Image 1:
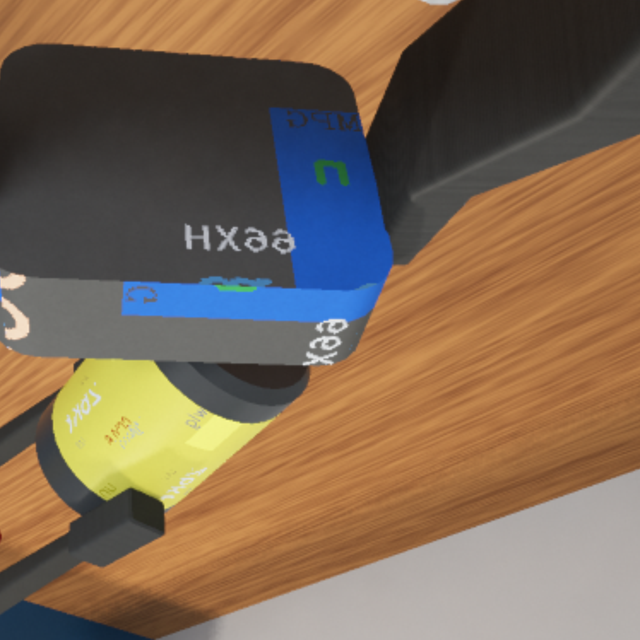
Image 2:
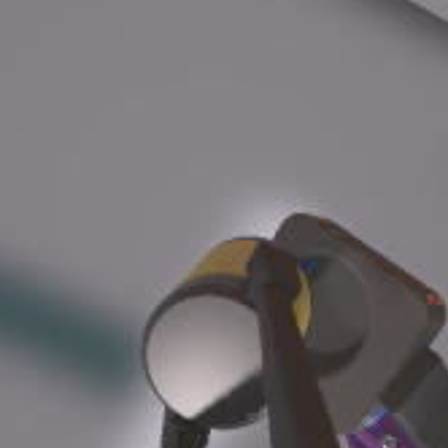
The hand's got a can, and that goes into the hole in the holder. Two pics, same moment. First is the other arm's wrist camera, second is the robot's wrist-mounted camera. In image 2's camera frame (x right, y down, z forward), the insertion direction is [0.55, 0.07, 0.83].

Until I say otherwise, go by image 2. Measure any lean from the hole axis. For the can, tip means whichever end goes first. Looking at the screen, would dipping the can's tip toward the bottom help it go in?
Yes
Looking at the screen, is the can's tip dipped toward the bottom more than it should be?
No
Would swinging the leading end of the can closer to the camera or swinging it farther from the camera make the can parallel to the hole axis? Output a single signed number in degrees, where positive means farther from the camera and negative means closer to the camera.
-21
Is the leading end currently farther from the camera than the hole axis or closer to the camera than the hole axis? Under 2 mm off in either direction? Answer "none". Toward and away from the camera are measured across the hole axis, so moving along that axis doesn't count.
farther
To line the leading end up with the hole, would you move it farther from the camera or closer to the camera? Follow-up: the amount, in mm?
closer, 9 mm
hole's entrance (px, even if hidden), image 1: (191, 237)
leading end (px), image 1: (242, 318)
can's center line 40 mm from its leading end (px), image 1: (127, 438)
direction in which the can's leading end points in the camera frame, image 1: [0.54, -0.53, -0.65]
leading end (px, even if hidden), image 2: (252, 293)
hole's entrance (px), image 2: (311, 313)
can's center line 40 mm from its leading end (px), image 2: (222, 345)
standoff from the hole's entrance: 18 mm
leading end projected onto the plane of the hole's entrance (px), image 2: (283, 293)
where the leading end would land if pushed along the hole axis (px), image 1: (260, 244)
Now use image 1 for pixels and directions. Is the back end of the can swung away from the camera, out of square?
No
